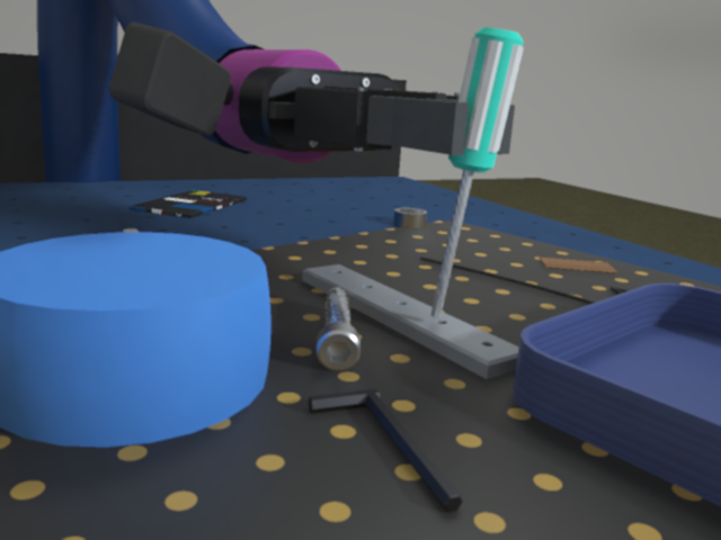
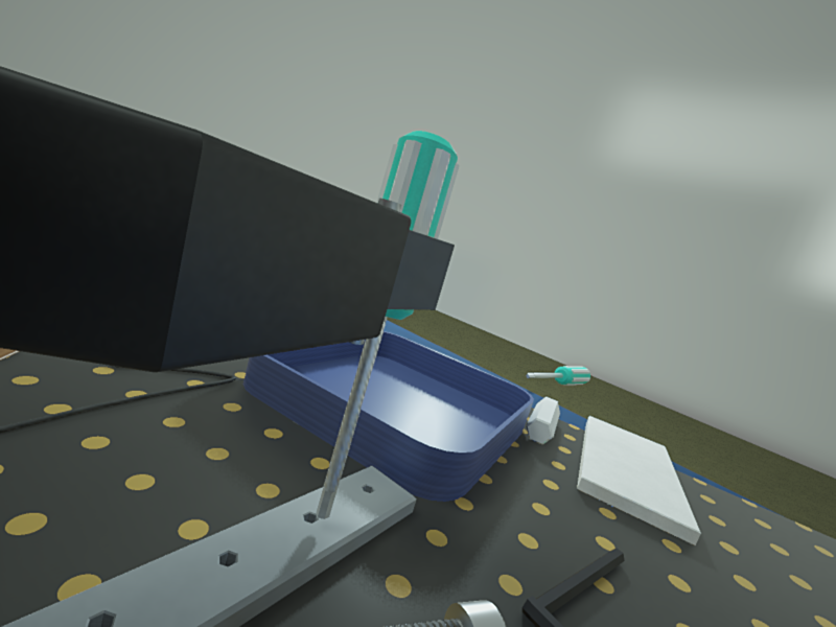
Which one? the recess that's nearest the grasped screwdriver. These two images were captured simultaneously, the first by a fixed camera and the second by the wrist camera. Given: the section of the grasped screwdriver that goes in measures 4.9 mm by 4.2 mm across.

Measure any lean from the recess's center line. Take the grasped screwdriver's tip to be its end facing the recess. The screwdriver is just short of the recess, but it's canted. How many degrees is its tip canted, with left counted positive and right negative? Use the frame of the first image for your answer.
+7°
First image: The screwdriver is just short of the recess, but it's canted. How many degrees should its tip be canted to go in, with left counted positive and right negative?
-7°
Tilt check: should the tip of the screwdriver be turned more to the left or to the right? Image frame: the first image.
right
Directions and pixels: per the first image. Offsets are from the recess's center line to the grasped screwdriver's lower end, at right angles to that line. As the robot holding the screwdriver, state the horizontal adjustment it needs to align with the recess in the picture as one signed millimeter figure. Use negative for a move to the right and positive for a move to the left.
-3.3 mm
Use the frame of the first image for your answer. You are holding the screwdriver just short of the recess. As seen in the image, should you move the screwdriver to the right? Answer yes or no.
Yes
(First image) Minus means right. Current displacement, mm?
3.3 mm
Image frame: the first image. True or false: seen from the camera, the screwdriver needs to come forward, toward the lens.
False
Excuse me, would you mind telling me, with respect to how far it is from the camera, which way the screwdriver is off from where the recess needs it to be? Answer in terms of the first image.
Too near the camera
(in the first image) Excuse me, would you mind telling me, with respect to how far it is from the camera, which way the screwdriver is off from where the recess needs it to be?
Too near the camera
